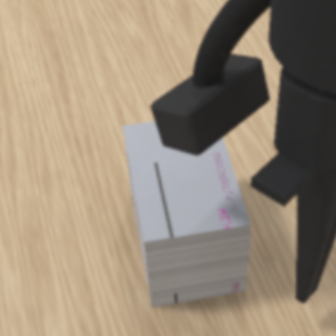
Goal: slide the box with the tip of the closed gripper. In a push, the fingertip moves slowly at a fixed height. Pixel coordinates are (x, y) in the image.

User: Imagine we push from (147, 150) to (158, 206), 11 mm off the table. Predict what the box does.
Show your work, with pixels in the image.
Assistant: In the image, it goes mostly down.
The center of mass is at (184, 207). Projected to the push's height, it's at (184, 228).
The push's line passes left of the center of mass.
Pushing down, left of the center of mass, turns it counterclockwise.
Answer: It slides, and turns counterclockwise by about 15° (seen from above).
